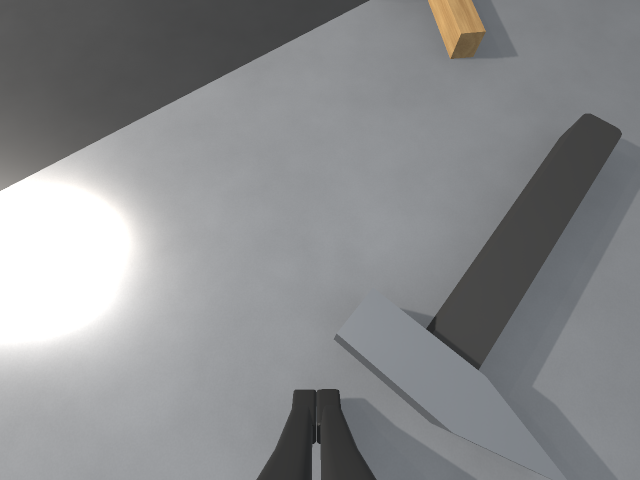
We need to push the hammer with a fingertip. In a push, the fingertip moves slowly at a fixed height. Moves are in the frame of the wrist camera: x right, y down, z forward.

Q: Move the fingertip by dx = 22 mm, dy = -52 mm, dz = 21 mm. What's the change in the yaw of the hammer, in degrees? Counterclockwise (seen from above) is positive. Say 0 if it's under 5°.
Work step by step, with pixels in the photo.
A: The push goes from (316, 398) to (360, 273).
In the photo, it goes mostly up.
The center of mass is at (436, 357). Projected to the push's height, it's at (432, 358).
The push's line passes left of the center of mass.
Pushing up, left of the center of mass, turns it clockwise.
Answer: -37
